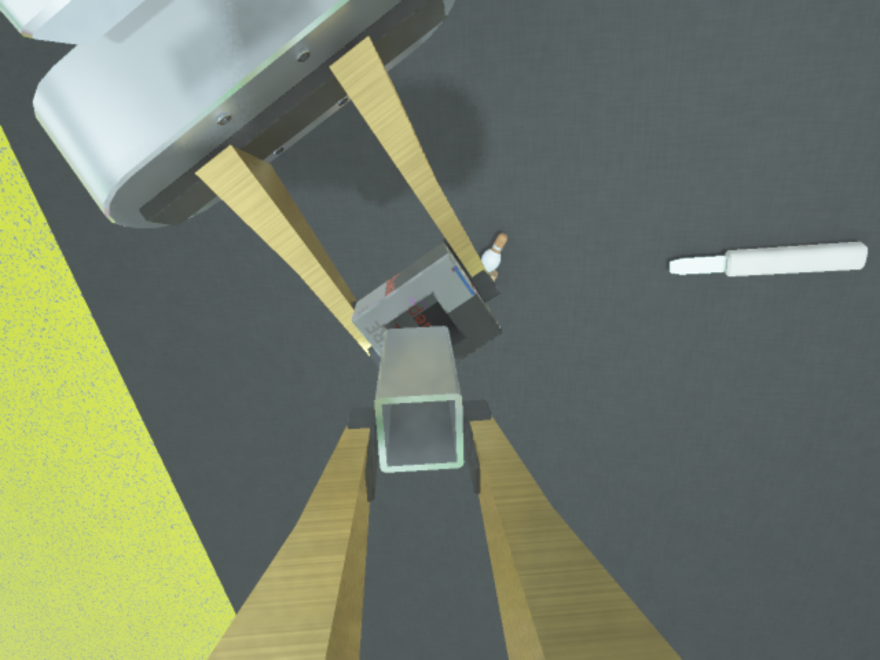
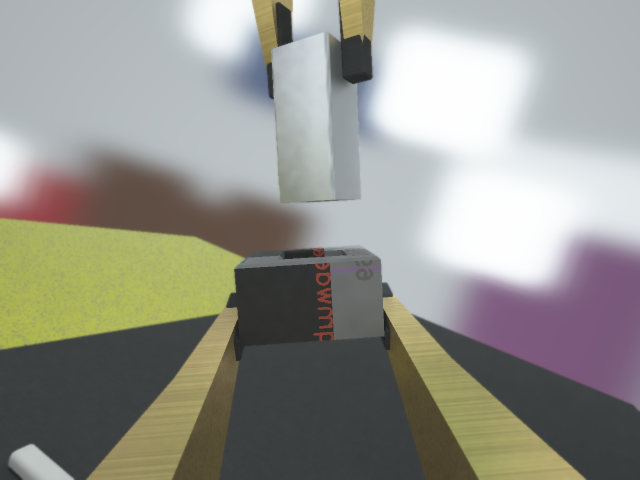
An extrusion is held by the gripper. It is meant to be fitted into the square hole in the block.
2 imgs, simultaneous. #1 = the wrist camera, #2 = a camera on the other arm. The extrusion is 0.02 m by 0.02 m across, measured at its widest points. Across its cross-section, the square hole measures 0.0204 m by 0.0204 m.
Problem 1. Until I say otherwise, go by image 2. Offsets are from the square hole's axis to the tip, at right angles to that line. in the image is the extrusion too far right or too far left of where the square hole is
too far right
